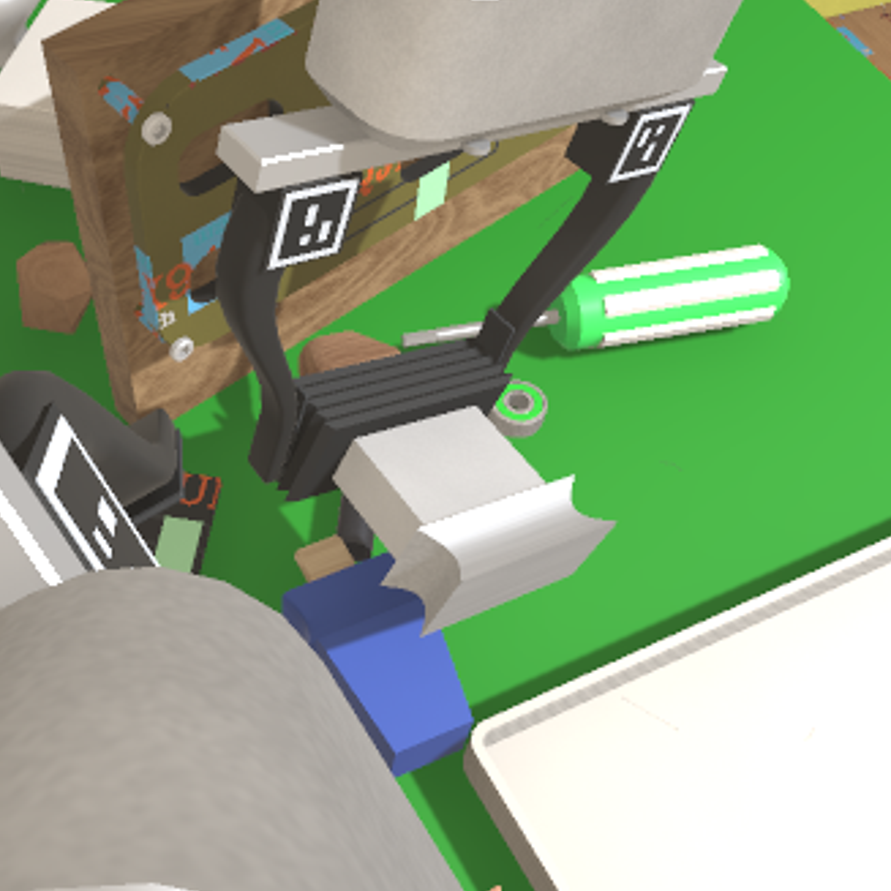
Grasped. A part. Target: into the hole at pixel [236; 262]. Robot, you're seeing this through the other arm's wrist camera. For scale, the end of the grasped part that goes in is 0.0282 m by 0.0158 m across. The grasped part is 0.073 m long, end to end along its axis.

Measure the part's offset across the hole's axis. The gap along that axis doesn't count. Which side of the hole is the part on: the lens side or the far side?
the far side
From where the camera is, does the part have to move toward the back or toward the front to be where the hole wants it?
front
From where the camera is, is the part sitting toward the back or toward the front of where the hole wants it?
back
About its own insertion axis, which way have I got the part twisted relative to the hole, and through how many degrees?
Clockwise, through 21 degrees.
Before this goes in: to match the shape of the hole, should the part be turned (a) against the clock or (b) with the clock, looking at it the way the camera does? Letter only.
a
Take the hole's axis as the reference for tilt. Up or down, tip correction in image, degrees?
Down 6°
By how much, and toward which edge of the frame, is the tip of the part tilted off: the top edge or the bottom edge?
6° toward the top edge
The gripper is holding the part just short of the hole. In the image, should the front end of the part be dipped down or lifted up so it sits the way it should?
down
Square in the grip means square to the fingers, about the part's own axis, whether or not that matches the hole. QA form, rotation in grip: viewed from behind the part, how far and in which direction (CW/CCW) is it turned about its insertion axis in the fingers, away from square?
6° CW
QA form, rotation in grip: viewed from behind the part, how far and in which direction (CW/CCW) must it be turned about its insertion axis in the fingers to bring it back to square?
6° CCW
